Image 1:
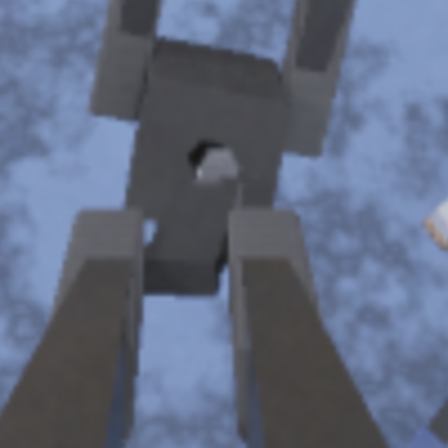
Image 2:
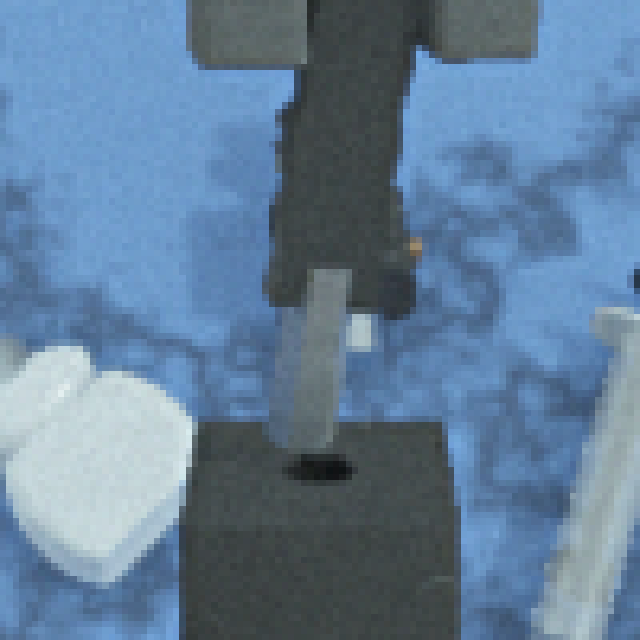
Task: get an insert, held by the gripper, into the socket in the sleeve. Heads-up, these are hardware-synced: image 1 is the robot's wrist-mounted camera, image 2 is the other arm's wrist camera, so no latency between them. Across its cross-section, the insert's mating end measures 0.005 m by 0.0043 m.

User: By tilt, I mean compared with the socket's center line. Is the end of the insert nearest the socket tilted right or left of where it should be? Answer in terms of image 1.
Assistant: right
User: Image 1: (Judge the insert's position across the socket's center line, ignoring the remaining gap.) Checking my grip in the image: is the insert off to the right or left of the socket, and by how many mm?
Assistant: Right, 1 mm
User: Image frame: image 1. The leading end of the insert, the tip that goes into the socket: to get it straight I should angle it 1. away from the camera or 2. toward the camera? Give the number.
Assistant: 2
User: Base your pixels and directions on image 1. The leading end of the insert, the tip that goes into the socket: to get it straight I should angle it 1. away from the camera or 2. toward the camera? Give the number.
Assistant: 2
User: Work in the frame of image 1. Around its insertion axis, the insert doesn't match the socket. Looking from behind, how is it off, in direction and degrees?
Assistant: Counter-clockwise by 11°
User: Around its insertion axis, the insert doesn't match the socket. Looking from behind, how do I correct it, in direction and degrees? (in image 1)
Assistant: Clockwise by 11°
